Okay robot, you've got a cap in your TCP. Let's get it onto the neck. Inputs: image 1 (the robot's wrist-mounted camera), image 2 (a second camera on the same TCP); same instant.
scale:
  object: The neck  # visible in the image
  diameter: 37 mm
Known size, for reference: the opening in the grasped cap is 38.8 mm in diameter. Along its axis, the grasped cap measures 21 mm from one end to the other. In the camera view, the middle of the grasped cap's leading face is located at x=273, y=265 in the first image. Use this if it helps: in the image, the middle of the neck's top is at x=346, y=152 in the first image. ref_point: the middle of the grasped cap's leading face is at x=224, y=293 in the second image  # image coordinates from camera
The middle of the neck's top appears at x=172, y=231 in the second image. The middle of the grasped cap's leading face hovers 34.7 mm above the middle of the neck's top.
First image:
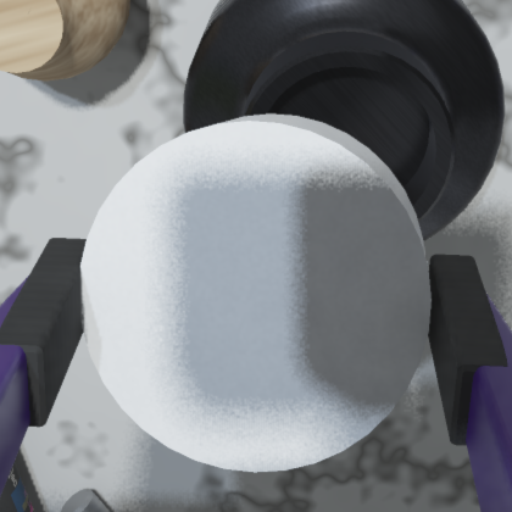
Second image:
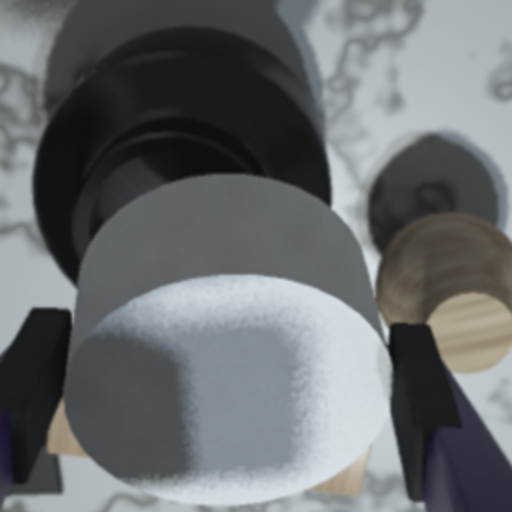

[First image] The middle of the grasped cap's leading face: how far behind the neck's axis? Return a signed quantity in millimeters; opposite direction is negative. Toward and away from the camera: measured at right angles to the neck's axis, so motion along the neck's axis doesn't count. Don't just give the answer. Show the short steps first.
The first image: leading end at x=273, y=265, neck at x=346, y=152
The second image: leading end at x=224, y=293, neck at x=172, y=231
Let g be the gap along the axis, d the offset away from the first image's camera, and s the offset to the right in the first image
s ≈ -11.4 mm
In the first image it looks 14.6 mm out along the axis: 0.35 g + 0.93 d + 0.09 s = 14.6
In the second image it looks 6.6 mm out along the axis: 0.37 g - 0.89 d + 0.28 s = 6.6
Solving: g = 35.1 mm, d = 3.6 mm
Answer: 3.6
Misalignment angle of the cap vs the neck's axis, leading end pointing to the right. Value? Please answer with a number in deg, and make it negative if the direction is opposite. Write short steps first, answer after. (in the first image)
Leading end at x=273, y=265
20 mm back along its center line: x=253, y=296
If it were straight, that would be at x=267, y=340
The difference has a component of 13.2 px to the left
At about 8.33 px/mm, that's 13.2 / 8.33 = 1.6 mm
Its back end leans asin(1.6 / 20) = 5° that way, so its leading end points to the right
Answer: 5
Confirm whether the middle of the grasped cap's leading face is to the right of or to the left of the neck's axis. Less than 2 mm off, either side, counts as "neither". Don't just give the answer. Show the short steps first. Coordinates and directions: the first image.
Leading end at x=273, y=265, neck at x=346, y=152
Gap along the axis ≈ 34.7 mm
Pushed straight on, it lands at x=280, y=172
Its miss has a component of 66.7 px to the left
Scale that way ≈ 5.86 px/mm
Offset = 66.7 / 5.86 = 11.4 mm
Answer: Left
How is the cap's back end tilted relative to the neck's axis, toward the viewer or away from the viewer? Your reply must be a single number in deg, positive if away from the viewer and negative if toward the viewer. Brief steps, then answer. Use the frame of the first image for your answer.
Leading end at x=273, y=265
20 mm back along its center line: x=253, y=296
If it were straight, that would be at x=267, y=340
The difference has a component of 40.8 px toward the viewer
At about 7.33 px/mm, that's 40.8 / 7.33 = 5.6 mm
Its back end leans asin(5.6 / 20) = 16° that way, so its leading end points away from the viewer
Answer: -16
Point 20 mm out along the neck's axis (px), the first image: x=351, y=199
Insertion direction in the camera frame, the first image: [0.02, -0.35, 0.94]
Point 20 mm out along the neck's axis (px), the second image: x=159, y=275
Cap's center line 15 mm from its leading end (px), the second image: x=228, y=367
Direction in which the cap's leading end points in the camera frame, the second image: [-0.07, -0.59, 0.80]
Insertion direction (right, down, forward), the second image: [0.02, -0.35, 0.94]
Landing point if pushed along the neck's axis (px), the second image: x=234, y=212
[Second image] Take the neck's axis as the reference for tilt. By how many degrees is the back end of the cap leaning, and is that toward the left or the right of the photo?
8°, toward the right.
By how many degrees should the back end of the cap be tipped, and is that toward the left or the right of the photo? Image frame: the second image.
8°, toward the left.
